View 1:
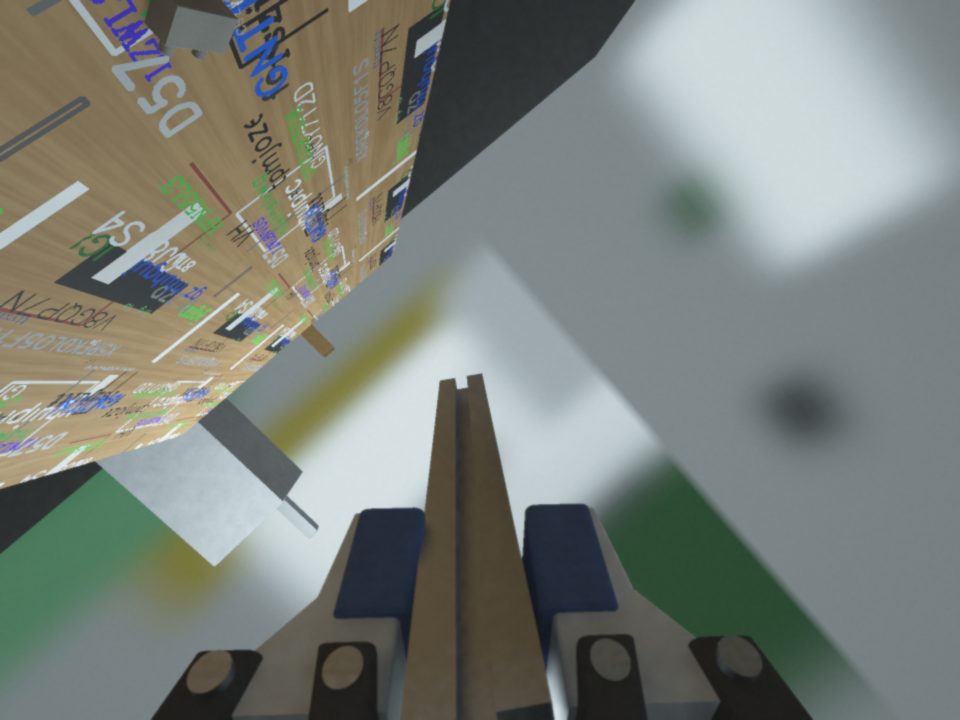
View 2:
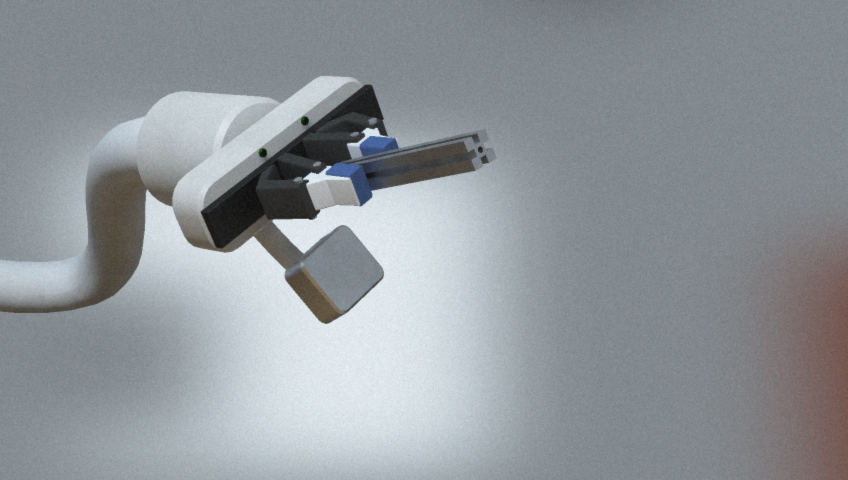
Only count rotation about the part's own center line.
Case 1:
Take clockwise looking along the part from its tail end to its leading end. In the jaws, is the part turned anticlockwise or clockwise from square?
Anticlockwise
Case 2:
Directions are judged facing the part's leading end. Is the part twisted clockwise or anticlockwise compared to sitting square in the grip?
Clockwise
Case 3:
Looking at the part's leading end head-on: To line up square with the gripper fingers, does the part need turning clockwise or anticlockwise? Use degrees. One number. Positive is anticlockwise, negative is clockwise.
8.4
